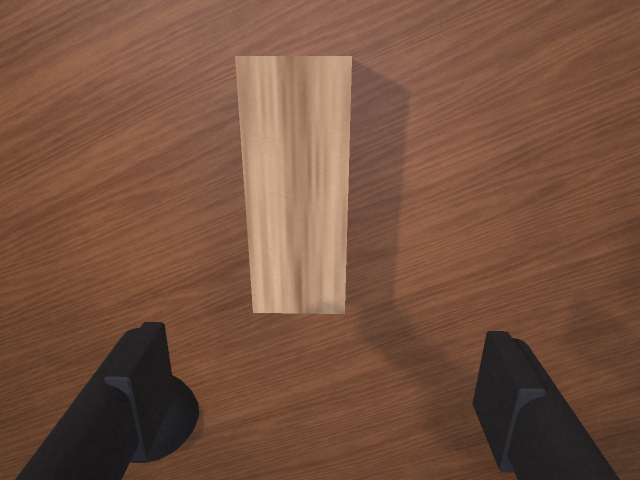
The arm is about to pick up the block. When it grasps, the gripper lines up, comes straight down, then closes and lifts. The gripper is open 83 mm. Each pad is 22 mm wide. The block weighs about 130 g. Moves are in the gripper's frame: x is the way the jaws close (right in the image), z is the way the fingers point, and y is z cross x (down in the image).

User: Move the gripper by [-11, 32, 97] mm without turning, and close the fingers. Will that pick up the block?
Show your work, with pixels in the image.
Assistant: Open fingertips: [221, 287] and [385, 291]
Their height above the table: 26 mm
Way in: clear.
The fingers overlap it by 22 mm from their tips.
Width at the pads: 41 mm
Once gripped, the pads press on it head-on.
Weight: about 130 g
Center of mass: [300, 183], 51 mm horizontally from the middle of where it's gripped
The pads can hold that.
Answer: Yes.
